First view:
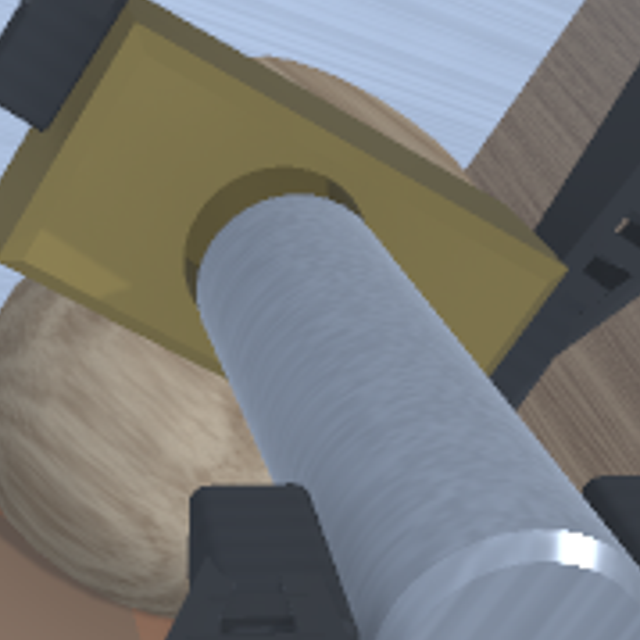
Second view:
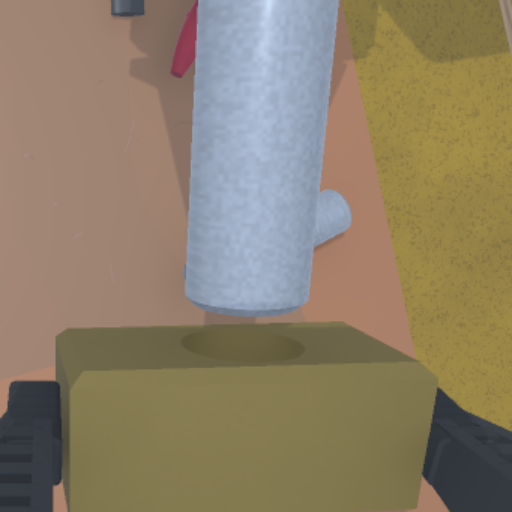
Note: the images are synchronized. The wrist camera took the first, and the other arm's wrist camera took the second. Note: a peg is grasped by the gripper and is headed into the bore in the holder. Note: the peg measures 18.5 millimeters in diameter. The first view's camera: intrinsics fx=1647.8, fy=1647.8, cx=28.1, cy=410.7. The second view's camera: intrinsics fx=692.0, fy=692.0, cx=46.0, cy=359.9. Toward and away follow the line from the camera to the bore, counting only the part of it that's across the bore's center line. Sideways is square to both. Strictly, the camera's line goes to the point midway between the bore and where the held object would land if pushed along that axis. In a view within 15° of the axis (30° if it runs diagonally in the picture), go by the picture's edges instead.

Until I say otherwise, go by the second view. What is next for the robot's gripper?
It's lined up and straight, so slide it straight in.
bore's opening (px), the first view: (276, 256)
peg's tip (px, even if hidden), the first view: (287, 280)
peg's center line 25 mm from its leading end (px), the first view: (349, 383)
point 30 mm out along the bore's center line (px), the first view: (340, 377)
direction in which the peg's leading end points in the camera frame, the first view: [-0.07, -0.42, 0.90]
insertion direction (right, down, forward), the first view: [-0.05, -0.43, 0.90]
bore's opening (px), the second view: (241, 344)
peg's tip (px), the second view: (244, 303)
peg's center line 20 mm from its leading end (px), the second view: (254, 171)
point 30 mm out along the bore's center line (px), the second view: (256, 147)
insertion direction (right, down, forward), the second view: [0.01, 0.95, 0.30]
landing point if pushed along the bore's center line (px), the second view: (241, 344)
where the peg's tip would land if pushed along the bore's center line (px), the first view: (275, 257)
